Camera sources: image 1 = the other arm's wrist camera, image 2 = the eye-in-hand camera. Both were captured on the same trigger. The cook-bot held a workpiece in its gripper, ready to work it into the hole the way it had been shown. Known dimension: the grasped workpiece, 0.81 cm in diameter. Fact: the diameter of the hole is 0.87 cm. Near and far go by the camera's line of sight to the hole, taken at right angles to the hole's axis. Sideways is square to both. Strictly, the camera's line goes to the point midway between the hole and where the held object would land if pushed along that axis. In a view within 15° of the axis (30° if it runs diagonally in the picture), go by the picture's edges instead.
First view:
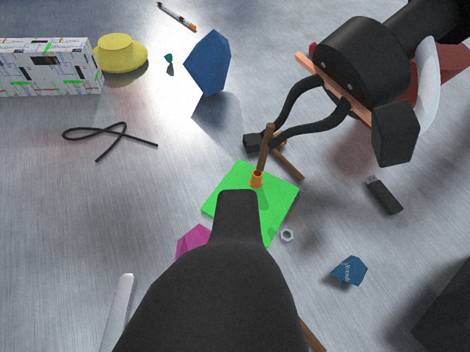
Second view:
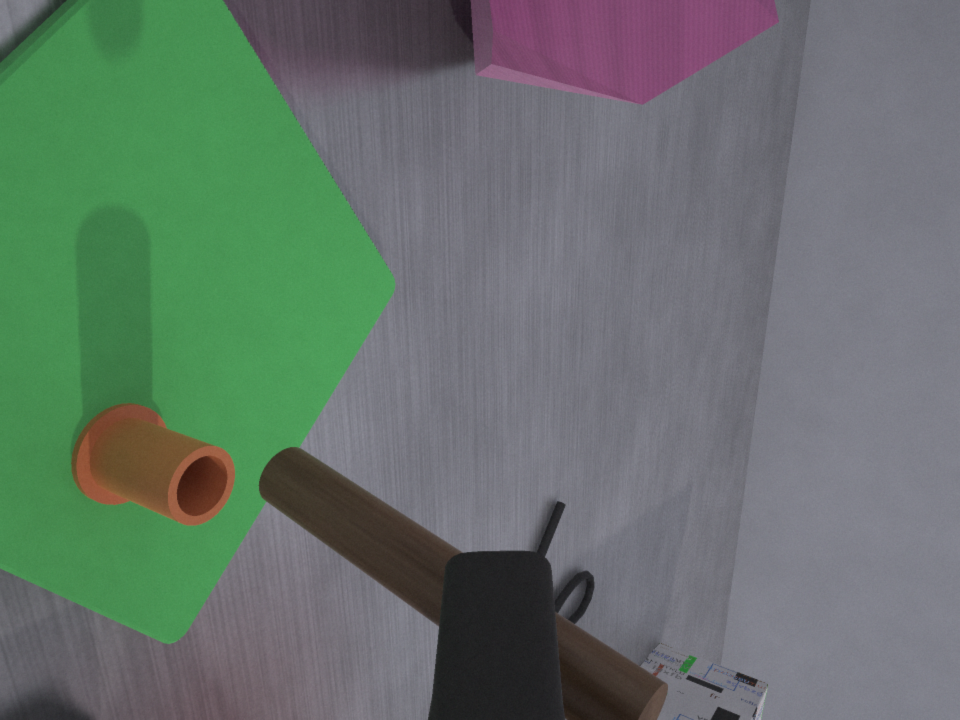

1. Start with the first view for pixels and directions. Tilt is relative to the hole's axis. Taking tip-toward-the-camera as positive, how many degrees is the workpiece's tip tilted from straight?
11 degrees

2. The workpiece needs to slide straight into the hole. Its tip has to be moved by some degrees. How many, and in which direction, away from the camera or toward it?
11 degrees, away from the camera.

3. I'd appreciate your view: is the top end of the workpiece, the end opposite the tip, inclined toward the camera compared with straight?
No

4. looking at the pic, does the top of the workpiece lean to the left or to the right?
right

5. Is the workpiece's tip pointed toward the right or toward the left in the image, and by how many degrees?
Toward the left, 2°

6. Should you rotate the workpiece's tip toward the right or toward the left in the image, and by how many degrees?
Toward the right, 2°

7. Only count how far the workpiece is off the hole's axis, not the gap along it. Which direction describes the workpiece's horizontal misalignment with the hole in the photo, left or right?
Right

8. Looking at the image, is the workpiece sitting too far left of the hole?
No

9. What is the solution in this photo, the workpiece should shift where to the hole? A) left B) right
A

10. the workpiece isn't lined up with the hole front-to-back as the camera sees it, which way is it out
forward, toward the camera

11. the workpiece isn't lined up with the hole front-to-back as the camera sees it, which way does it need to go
back, away from the camera

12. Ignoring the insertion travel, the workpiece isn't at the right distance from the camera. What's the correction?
Move it farther from the camera.
